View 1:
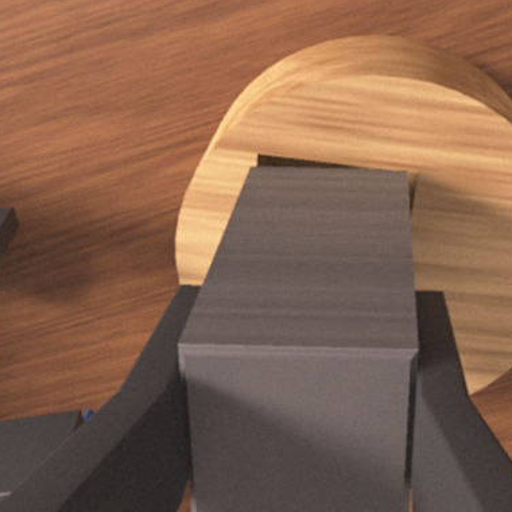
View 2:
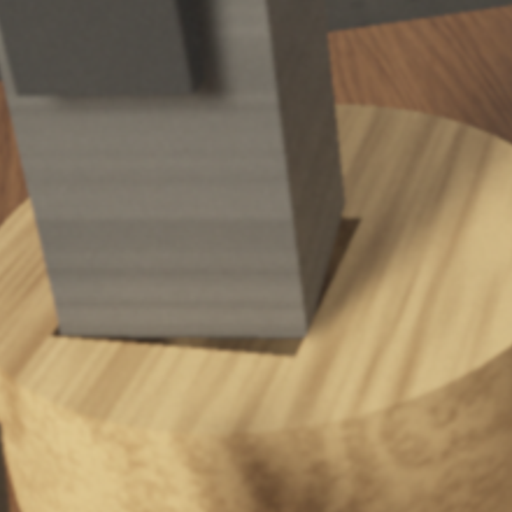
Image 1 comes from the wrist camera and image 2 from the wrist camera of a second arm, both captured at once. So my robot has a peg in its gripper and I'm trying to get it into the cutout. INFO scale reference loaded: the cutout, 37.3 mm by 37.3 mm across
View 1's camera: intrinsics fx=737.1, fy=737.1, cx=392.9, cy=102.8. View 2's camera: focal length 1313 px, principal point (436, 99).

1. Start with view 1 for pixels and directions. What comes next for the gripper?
Turn the peg 6° clockwise, as seen from its back end. Then guide it straight in.

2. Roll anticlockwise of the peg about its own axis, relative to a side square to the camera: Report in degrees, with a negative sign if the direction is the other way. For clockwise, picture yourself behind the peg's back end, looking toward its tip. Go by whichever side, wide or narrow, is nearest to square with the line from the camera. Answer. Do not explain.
+7
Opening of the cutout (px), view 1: (329, 233)
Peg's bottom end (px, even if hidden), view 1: (329, 234)
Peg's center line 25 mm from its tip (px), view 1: (320, 296)
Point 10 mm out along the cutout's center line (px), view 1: (326, 256)
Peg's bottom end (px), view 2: (214, 271)
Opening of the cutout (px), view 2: (215, 273)
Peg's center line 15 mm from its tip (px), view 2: (200, 187)
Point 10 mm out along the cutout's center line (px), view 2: (207, 217)
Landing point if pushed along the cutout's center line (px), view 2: (214, 273)
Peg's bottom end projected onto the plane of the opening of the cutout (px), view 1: (329, 233)

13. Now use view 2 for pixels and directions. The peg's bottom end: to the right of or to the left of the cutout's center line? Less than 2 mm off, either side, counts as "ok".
ok

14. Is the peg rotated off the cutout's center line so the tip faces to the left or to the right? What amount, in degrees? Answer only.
0°
